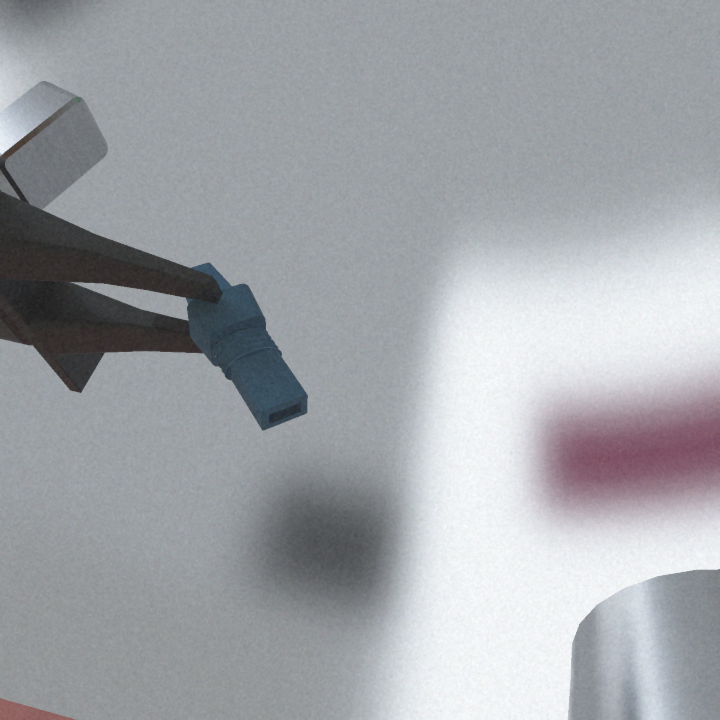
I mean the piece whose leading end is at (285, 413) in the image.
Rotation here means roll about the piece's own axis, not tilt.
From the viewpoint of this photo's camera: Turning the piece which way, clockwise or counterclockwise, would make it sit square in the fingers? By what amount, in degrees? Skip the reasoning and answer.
Counterclockwise, 14.9 degrees

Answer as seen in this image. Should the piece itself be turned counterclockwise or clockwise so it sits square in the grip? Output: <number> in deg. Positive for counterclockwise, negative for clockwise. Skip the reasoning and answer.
14.9
